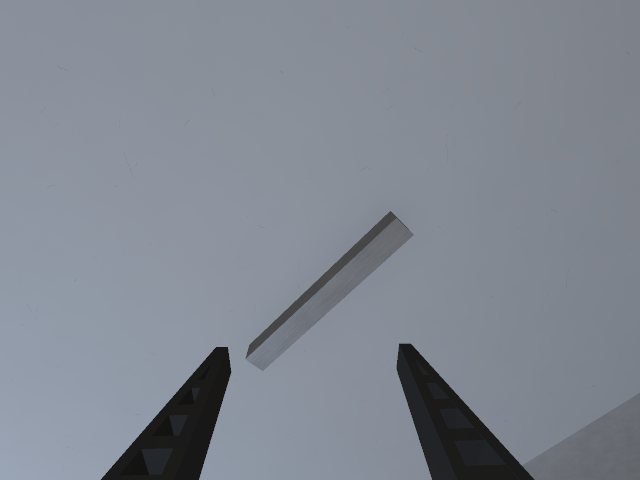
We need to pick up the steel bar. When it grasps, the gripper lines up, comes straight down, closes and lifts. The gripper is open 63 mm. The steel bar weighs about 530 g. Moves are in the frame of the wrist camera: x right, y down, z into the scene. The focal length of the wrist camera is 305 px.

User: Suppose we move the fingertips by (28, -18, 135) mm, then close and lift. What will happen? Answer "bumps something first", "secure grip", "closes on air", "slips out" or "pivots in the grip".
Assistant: pivots in the grip
